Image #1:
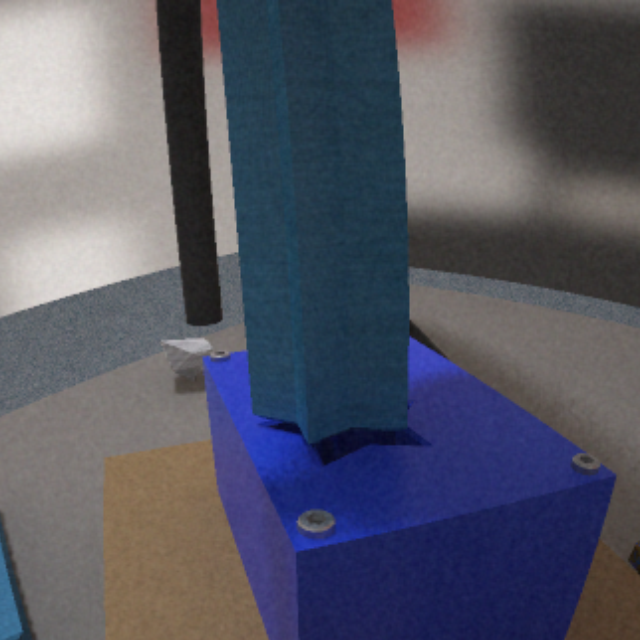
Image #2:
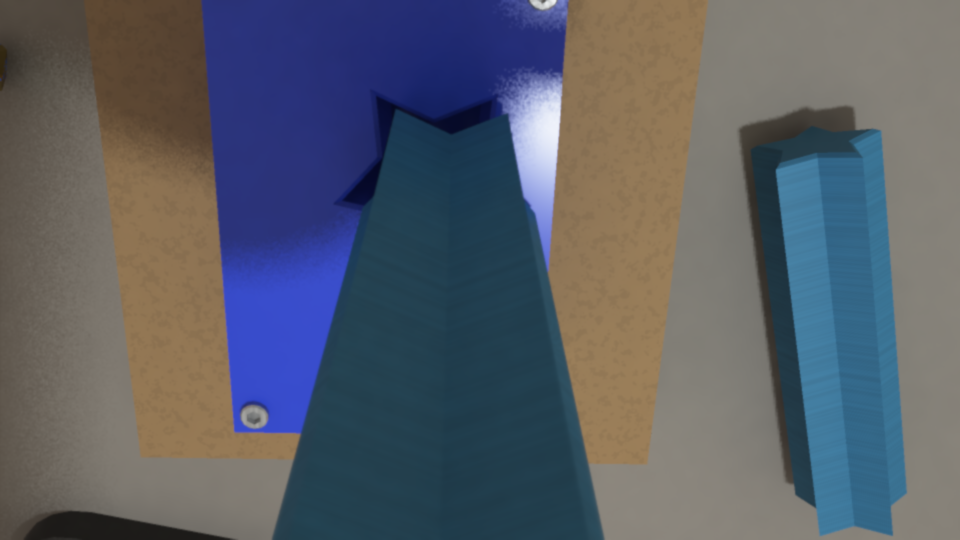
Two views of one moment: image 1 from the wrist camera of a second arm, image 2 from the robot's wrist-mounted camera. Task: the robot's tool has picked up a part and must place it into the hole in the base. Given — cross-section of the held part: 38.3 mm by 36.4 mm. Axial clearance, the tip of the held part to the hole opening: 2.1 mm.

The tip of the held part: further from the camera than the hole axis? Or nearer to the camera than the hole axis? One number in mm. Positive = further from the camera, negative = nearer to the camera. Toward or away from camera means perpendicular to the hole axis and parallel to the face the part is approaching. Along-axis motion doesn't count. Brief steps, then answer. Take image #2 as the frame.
Image #2: tip at [450, 181], hole at [432, 176]
Image #1: tip at [334, 415], hole at [349, 422]
Let g be the gap along the axis, d the offset away from image #2's camera, and s the offset to the right in image #2
s ≈ 3.9 mm
In image #2 it looks 1.0 mm out along the axis: 0.28 g + 0.96 d - 0.03 s = 1.0
In image #1 it looks 1.5 mm out along the axis: 0.9 g + 0.4 d - 0.15 s = 1.5
Solving: g = 2.1 mm, d = 0.6 mm
Final answer: 0.6
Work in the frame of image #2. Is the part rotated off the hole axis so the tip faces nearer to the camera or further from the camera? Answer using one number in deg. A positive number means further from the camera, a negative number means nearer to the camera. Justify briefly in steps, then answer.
If it were straight, the part would be seen about 16° from end-on
It's seen about 19° from end-on
Its rear end leans 19 - 16 = 3° further from the camera, so its tip points nearer to the camera
Final answer: -3
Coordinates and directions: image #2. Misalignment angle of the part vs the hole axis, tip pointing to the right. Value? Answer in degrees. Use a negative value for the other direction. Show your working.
Tip at [450, 181]
50 mm back along its center line: [447, 280]
If it were straight, that would be at [450, 266]
The difference has a component of 2.3 px to the left
At about 5.93 px/mm, that's 2.3 / 5.93 = 0.4 mm
Its rear end leans asin(0.4 / 50) = 0° that way
Final answer: 0
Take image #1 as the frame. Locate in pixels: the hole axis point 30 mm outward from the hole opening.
[348, 303]
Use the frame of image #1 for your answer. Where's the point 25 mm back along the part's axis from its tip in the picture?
[330, 315]
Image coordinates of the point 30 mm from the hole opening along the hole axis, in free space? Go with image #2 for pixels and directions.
[429, 220]
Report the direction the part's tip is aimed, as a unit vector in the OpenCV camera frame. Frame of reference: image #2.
[-0.02, -0.43, 0.90]
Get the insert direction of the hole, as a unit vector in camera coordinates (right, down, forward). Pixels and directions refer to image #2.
[-0.04, -0.38, 0.93]
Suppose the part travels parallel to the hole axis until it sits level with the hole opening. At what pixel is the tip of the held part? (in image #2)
[450, 179]
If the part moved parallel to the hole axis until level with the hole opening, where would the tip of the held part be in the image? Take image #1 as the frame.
[334, 423]
